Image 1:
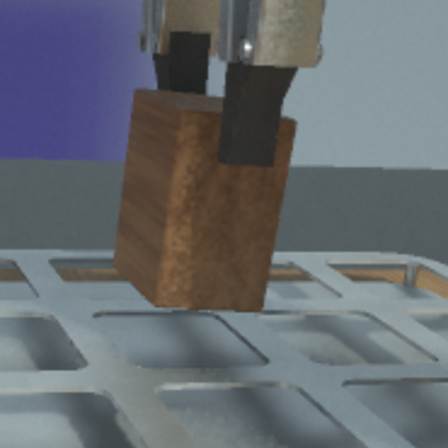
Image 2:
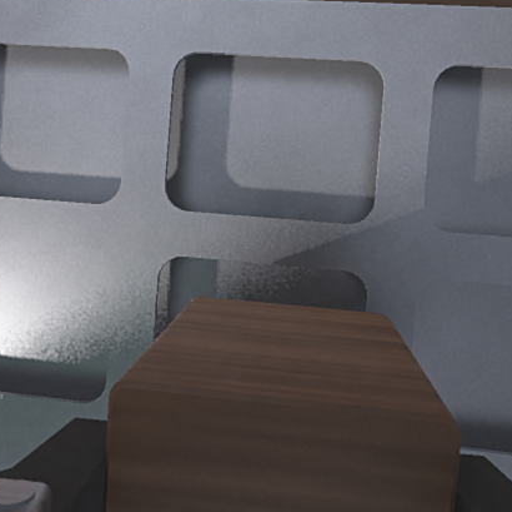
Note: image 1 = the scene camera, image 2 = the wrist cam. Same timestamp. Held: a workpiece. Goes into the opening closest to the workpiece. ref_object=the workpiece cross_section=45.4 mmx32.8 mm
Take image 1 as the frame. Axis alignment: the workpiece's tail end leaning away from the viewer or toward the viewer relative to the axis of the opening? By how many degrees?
Away, 1°

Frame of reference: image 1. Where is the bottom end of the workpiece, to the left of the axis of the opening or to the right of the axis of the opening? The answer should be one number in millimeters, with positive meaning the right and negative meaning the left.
0.5

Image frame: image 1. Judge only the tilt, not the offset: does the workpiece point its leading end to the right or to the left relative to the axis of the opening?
Left

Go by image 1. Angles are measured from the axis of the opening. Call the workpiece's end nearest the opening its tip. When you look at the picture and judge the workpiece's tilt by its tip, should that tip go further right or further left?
The tip should go further right.

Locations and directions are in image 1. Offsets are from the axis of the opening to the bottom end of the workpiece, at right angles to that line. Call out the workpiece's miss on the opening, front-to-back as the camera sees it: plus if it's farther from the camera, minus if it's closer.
+8.3 mm

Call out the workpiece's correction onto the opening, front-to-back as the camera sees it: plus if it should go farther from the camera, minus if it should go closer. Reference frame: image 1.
-8.3 mm
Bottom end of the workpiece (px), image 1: (184, 289)
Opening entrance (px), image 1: (177, 337)
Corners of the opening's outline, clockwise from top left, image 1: (88, 311), (213, 310), (277, 366), (135, 369)
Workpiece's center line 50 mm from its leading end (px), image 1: (212, 105)
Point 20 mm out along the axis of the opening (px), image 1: (184, 268)
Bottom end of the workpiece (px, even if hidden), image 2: (284, 375)
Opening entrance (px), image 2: (256, 343)
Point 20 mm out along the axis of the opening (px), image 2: (247, 368)
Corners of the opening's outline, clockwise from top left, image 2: (159, 254), (369, 272), (356, 436), (147, 411)
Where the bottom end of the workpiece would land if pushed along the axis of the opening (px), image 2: (285, 360)
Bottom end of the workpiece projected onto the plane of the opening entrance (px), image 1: (180, 329)

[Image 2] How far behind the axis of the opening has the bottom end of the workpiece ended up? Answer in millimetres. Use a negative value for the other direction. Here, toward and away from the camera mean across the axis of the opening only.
2.2

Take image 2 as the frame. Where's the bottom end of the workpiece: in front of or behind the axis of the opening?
Behind
